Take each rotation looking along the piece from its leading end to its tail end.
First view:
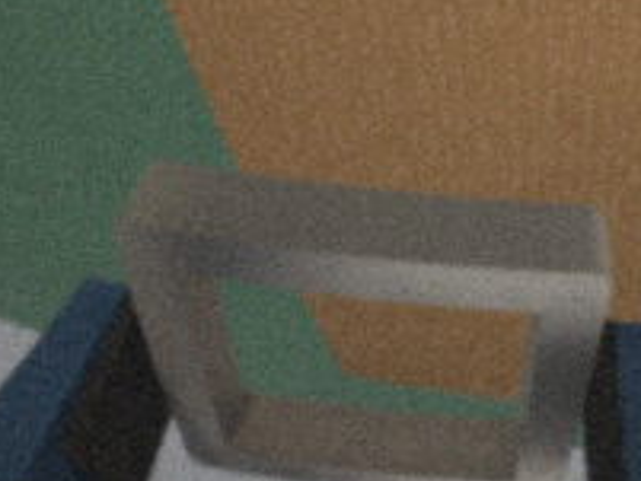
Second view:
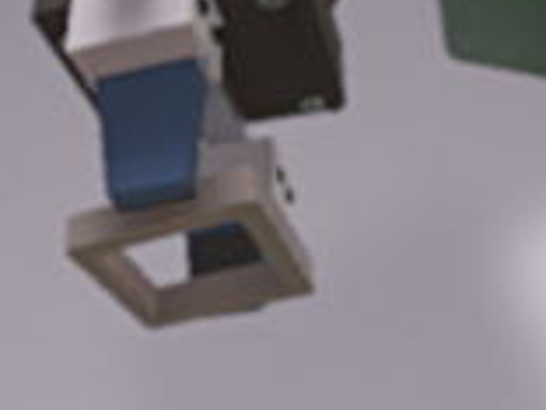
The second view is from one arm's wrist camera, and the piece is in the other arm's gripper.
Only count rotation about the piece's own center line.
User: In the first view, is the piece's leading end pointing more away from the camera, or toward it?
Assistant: away

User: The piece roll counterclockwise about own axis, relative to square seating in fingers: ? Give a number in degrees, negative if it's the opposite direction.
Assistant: 4.2
